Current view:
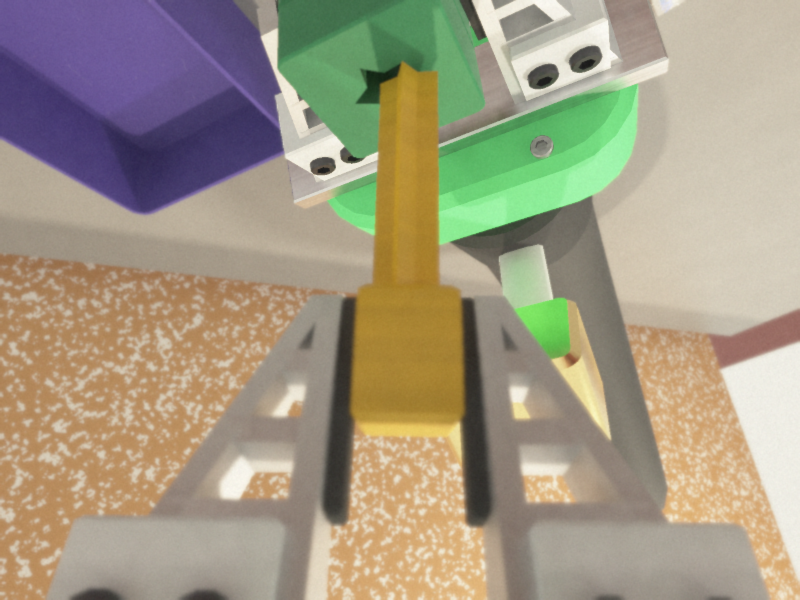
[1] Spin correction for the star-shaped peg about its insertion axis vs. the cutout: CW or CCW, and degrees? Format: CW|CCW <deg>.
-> CCW 26
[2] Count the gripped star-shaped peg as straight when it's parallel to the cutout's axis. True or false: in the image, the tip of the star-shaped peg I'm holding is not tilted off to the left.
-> True
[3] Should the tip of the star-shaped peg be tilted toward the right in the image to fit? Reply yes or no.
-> no
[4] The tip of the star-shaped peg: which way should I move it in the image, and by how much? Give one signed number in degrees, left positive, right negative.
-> 6°
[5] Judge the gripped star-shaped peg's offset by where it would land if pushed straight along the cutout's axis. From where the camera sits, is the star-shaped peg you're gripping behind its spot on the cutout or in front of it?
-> In front
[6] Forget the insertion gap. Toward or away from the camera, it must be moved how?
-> Away from the camera
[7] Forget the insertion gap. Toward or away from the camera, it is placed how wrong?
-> Too much toward the camera
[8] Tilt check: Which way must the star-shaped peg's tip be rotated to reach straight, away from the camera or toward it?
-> The tip must be rotated 3° away from the camera.
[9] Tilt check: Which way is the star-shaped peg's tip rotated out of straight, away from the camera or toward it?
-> The tip is rotated 3° toward the camera.
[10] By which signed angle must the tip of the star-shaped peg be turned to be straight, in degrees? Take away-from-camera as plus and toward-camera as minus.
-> +3°
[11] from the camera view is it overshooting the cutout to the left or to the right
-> to the right
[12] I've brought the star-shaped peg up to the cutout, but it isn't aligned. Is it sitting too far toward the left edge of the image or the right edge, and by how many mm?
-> The right edge, 3.7 mm
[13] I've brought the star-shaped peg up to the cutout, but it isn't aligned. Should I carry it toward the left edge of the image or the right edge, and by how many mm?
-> The left edge, 3.7 mm
